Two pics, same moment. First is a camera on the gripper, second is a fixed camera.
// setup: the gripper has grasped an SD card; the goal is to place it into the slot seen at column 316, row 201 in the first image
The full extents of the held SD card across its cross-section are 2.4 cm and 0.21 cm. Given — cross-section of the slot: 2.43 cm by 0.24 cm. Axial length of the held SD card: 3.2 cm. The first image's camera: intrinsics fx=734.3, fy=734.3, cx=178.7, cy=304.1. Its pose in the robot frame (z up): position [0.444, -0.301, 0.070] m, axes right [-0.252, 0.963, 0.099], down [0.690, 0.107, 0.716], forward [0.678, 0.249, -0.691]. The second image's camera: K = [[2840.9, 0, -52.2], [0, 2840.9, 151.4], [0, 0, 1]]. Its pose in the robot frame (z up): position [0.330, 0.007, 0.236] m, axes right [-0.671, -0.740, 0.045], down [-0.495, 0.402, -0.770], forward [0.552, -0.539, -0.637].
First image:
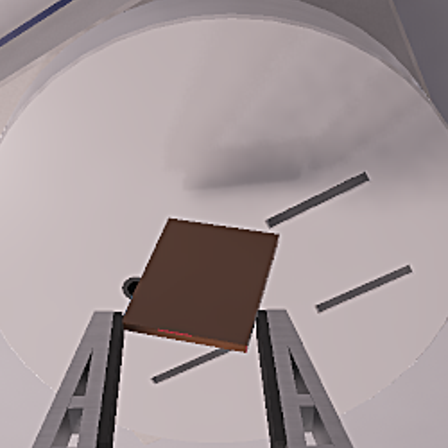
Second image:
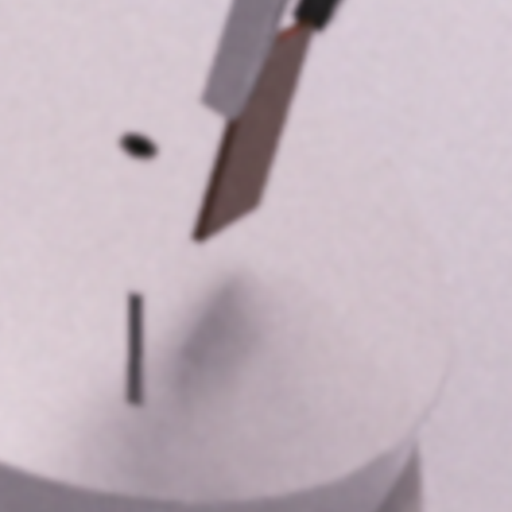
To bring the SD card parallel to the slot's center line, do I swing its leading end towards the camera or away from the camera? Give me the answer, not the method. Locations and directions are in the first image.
Away
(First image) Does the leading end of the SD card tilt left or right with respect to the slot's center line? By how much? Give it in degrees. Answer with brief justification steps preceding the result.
Leading end at x=223, y=229
30 mm back along its center line: x=185, y=330
If it were straight, that would be at x=230, y=313
The difference has a component of 50.0 px left
At about 5.46 px/mm, that's 50.0 / 5.46 = 9.2 mm
Its tail end leans asin(9.2 / 30) = 18° that way, so its leading end points right
Answer: 18° right
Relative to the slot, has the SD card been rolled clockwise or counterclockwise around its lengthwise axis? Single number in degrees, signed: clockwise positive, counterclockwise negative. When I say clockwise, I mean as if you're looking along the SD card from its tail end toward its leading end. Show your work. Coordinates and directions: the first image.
Across its leading end, its midline runs from x=169, y=221 to x=279, y=237
Matched to the slot, that would run from x=176, y=242 to x=273, y=214
So it's rolled about 29° clockwise
Answer: 29
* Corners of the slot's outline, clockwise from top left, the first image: x=265, y=220, x=365, y=172, x=369, y=180, x=270, y=228
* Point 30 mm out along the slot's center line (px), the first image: x=340, y=274
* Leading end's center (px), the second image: x=225, y=223
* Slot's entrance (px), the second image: x=135, y=347
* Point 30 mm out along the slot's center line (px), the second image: x=195, y=202
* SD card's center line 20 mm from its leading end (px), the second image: x=261, y=104
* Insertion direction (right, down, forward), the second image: [-0.25, 0.74, 0.63]
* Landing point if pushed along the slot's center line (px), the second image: x=201, y=279
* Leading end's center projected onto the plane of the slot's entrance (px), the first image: x=220, y=202
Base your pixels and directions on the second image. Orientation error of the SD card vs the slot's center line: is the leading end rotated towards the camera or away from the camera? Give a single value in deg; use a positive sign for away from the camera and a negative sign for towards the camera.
-18
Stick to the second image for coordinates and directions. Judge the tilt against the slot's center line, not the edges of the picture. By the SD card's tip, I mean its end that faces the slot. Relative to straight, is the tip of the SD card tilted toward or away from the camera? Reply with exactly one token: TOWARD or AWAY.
TOWARD
